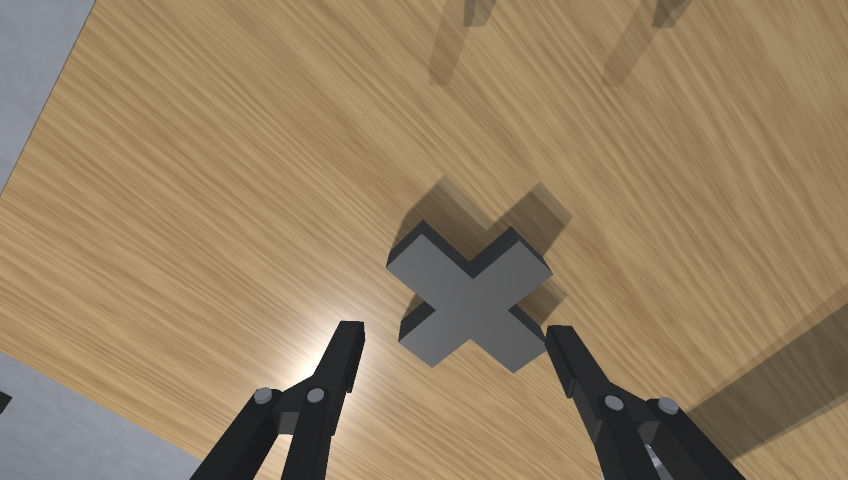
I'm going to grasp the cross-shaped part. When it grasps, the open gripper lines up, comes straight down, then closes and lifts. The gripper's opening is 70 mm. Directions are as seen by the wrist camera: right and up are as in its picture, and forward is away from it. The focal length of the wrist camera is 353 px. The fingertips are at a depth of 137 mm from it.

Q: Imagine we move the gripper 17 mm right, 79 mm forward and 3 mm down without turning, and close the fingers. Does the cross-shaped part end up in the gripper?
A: Yes.

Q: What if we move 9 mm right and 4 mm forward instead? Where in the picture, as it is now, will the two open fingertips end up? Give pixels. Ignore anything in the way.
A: (389, 328) and (565, 332)

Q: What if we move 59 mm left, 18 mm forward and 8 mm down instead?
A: (238, 338) and (396, 342)

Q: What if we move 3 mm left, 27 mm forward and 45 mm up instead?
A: (368, 219) and (519, 221)

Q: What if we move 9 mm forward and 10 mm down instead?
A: (368, 348) and (538, 352)

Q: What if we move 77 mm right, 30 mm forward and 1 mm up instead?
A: (537, 311) and (686, 314)

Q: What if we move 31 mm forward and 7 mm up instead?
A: (375, 298) and (522, 301)

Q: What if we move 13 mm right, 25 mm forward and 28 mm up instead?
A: (402, 256) and (556, 259)
